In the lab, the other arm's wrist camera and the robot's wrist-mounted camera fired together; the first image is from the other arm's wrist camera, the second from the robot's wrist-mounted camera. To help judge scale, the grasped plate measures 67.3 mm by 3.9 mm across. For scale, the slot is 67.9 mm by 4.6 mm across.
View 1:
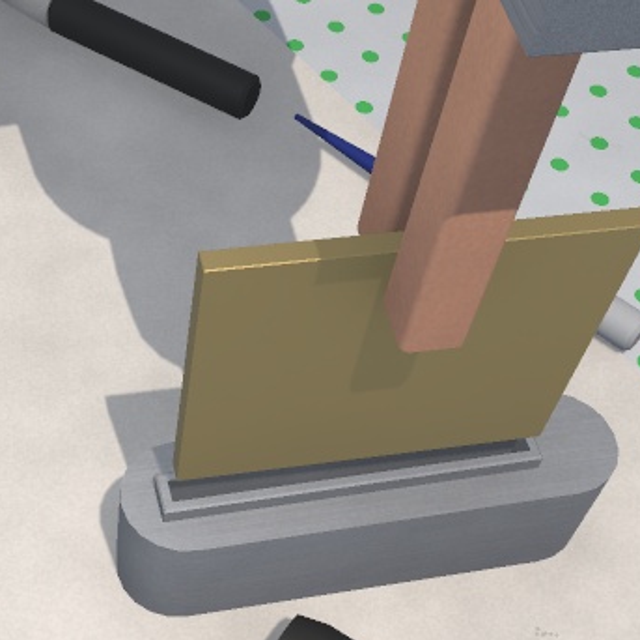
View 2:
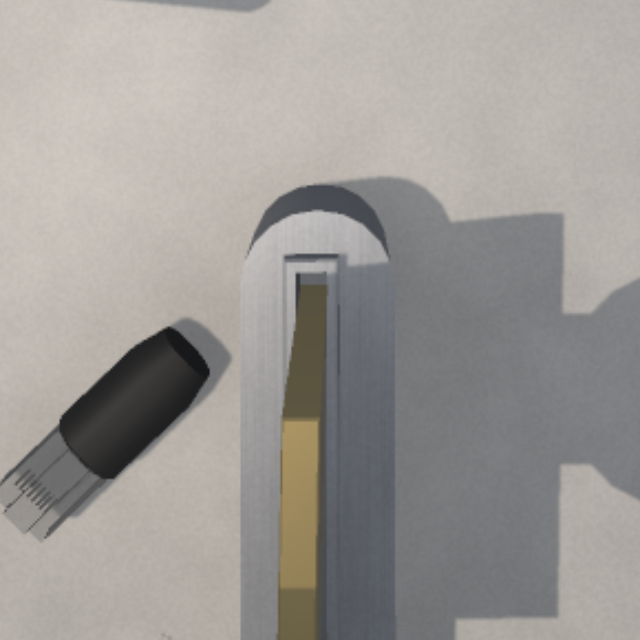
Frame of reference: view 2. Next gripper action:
It's lined up and straight, so guide it straight in.
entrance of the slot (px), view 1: (351, 465)
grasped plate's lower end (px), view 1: (358, 449)
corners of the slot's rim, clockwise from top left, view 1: (167, 480), (522, 430), (530, 450), (172, 501)
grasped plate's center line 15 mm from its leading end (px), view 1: (375, 398)
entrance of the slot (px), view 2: (311, 498)
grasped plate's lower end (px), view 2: (309, 515)
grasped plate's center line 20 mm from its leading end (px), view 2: (305, 586)
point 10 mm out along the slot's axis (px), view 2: (310, 529)
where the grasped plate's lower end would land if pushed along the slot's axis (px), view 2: (310, 500)
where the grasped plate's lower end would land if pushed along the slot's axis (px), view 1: (353, 465)
